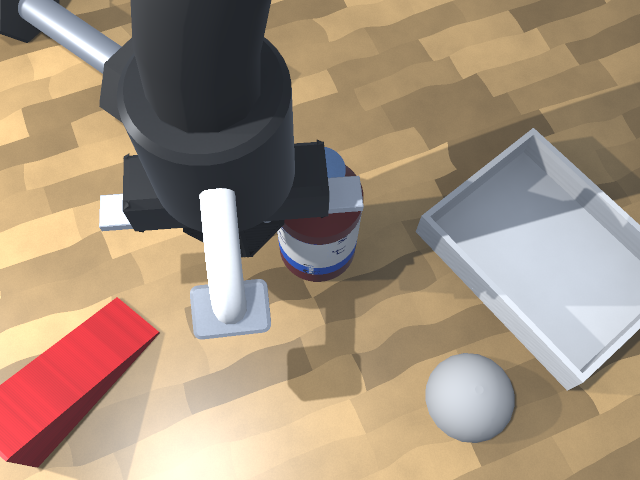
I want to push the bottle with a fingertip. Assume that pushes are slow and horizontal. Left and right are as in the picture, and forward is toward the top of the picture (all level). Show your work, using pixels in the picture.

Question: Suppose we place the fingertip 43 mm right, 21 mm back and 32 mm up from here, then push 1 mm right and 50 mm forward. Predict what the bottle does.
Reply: Center of mass: (318, 217)
Path: (317, 258) to (319, 175)
The push is 98 mm up, and the edge of the base is 26 mm past the center of mass.
Tipping takes table friction over about 0.3, and most tables have more.
Answer: It starts to tip over.
